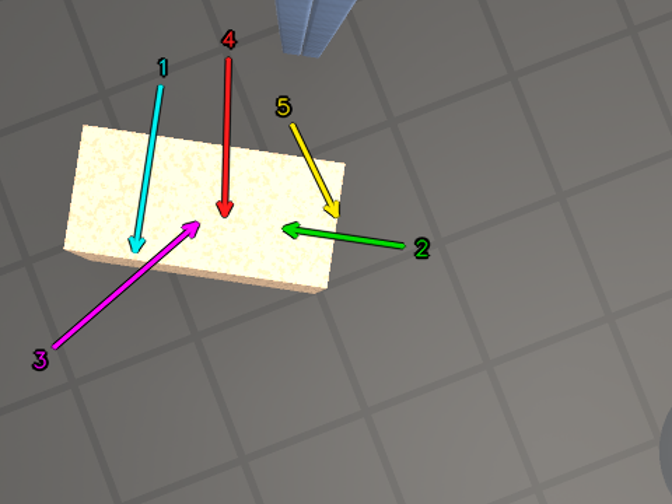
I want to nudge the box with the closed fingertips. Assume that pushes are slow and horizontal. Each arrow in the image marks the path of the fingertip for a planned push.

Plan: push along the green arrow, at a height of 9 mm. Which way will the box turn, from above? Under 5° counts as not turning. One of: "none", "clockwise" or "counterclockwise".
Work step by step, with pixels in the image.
The push goes from (402, 246) to (285, 228).
In the image, it goes mostly left.
The center of mass is at (207, 215).
The push's line passes through the center of mass.
Pushing left, through the center of mass, slides it with almost no turn.
Answer: none
